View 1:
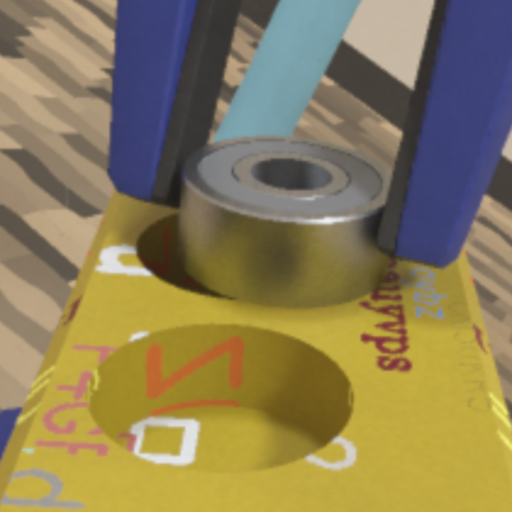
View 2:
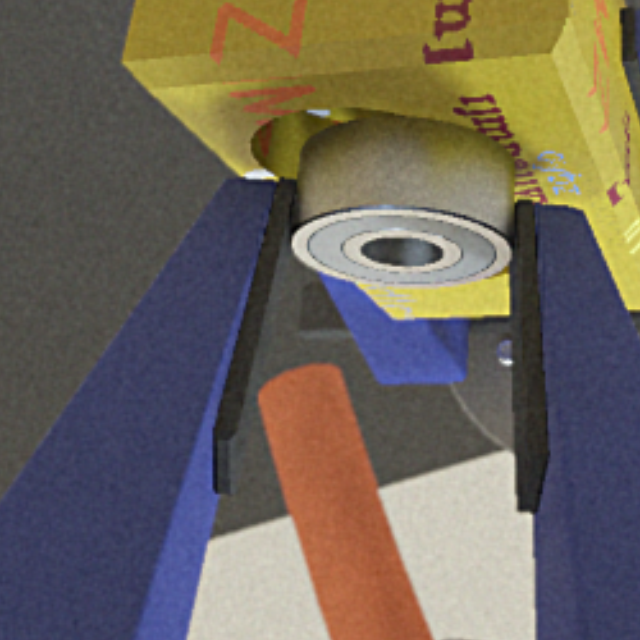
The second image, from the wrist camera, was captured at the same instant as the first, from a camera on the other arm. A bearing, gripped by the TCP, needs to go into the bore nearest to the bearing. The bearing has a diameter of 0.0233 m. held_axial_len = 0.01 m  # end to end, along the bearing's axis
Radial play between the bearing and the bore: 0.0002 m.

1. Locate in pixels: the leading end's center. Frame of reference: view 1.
(284, 256)
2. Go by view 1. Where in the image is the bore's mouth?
(242, 249)
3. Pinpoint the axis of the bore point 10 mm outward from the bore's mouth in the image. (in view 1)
(246, 166)
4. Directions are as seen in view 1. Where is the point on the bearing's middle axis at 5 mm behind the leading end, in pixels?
(287, 215)
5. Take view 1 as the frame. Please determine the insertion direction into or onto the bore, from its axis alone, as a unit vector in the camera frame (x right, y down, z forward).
[-0.10, 0.85, 0.51]
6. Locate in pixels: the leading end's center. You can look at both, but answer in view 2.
(408, 166)
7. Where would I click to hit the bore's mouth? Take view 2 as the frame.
(361, 158)
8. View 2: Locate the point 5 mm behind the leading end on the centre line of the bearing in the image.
(405, 208)
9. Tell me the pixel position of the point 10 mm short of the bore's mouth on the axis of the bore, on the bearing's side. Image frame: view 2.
(352, 245)
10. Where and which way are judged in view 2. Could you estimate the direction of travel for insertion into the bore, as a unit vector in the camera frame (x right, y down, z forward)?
[0.04, -0.88, 0.47]
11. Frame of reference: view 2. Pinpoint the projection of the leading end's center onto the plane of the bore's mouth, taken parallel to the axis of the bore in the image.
(408, 163)
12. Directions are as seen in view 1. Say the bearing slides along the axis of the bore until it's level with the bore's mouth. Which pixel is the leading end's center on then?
(283, 259)
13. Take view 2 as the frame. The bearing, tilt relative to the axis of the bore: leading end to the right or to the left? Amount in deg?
1 deg left
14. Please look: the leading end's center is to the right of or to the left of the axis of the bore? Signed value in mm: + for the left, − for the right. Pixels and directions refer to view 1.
-4.7
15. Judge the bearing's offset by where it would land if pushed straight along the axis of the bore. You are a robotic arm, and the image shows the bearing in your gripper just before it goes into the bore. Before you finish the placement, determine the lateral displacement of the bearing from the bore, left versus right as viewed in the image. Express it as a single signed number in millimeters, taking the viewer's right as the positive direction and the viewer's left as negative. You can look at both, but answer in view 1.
+4.7 mm
